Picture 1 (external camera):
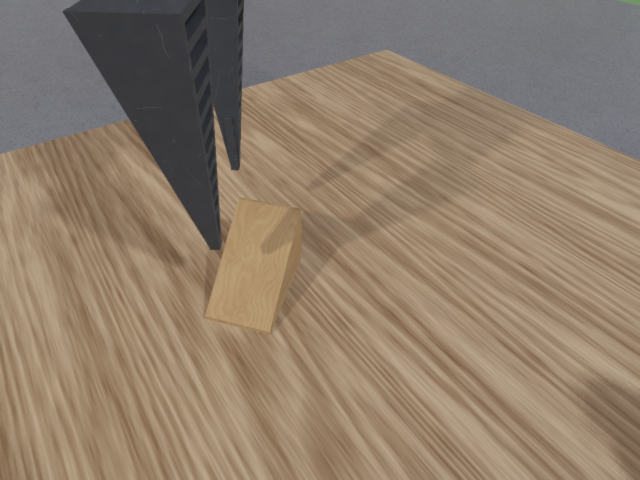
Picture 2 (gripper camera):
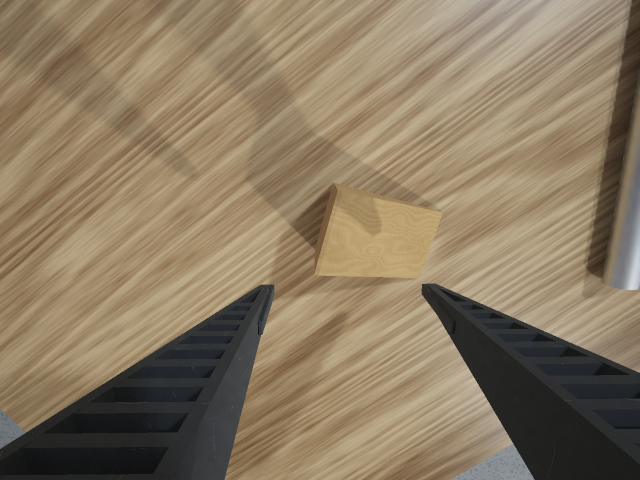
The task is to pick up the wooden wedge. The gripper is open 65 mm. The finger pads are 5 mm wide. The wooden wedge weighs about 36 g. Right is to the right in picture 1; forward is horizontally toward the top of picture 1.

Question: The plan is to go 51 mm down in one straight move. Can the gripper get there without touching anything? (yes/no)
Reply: no
